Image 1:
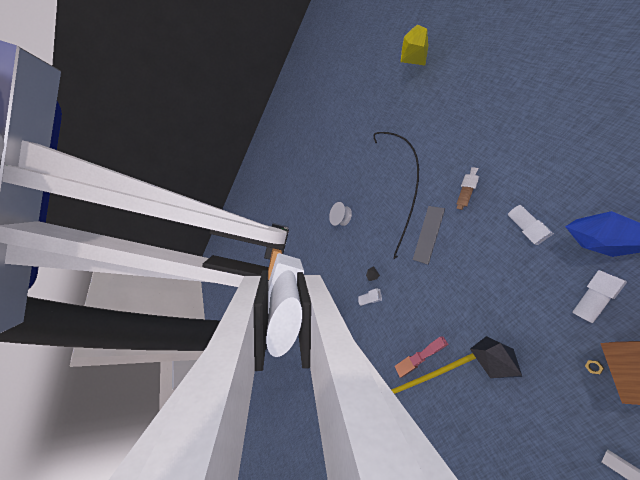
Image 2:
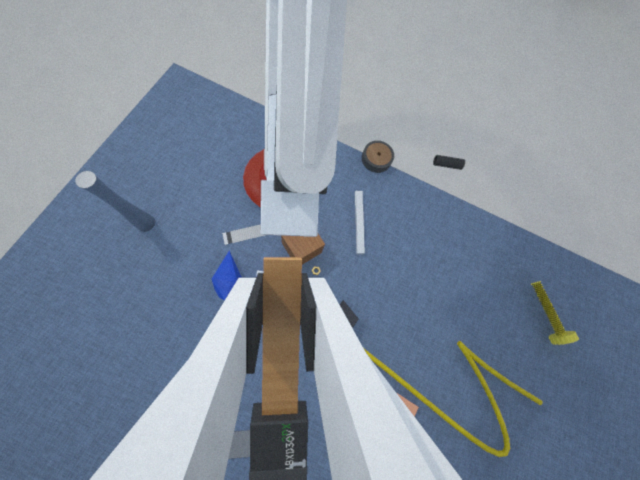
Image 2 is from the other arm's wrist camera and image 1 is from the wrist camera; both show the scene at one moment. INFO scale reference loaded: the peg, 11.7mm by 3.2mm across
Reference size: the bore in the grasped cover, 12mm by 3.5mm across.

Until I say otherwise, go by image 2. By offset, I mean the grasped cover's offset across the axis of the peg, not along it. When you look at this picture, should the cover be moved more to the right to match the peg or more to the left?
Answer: left
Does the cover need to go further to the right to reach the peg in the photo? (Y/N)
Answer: N
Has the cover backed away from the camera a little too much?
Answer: Yes
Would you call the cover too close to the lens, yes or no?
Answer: No
